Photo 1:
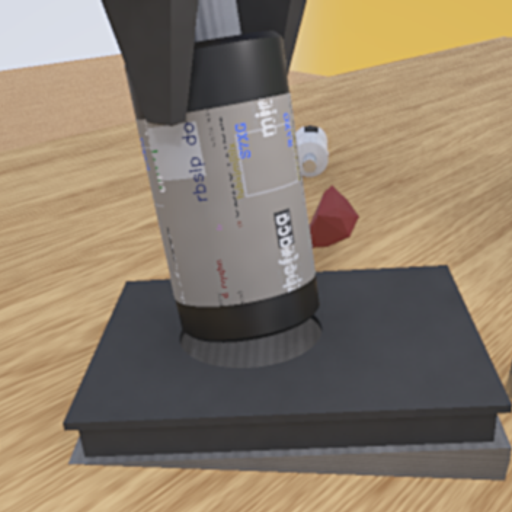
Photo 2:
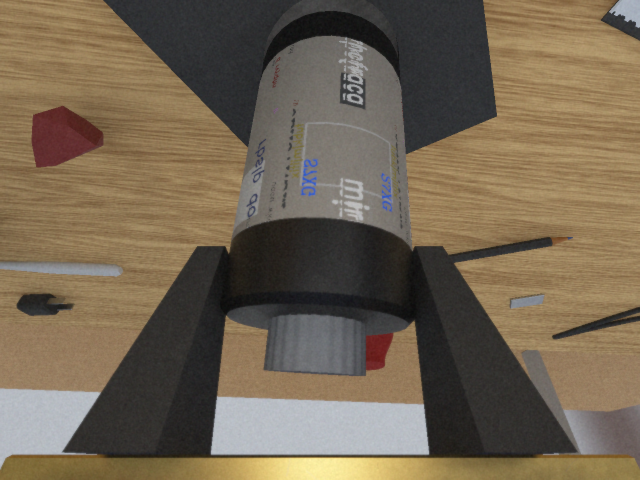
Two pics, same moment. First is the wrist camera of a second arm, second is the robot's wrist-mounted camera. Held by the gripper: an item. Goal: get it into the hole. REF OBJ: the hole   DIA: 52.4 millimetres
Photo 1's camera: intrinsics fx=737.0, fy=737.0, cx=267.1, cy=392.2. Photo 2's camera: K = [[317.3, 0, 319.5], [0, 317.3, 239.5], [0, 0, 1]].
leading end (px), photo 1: [251, 319]
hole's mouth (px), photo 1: [250, 331]
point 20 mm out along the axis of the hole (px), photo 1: [246, 280]
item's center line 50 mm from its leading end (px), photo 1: [225, 178]
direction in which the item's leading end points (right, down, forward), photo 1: [0.16, 0.91, 0.39]
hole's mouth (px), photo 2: [331, 72]
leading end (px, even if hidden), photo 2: [330, 78]
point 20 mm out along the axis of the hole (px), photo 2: [333, 103]
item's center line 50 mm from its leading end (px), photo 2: [324, 190]
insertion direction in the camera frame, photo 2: [-0.03, -0.83, 0.55]
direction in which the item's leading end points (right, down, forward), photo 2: [0.05, -0.91, 0.40]
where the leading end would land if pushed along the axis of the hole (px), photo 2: [330, 71]
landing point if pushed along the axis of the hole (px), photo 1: [252, 331]
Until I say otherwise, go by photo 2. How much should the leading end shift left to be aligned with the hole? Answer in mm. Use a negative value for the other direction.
0
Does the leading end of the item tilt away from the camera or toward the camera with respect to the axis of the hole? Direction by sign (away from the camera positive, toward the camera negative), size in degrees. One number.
-9
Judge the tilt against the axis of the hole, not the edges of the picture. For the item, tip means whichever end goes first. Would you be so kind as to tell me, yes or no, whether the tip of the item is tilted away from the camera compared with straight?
No
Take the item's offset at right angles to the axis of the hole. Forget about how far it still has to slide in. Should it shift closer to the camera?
No
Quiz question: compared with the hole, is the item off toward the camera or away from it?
Toward it
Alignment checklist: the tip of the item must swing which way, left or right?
left
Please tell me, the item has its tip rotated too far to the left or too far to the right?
Too far to the right.
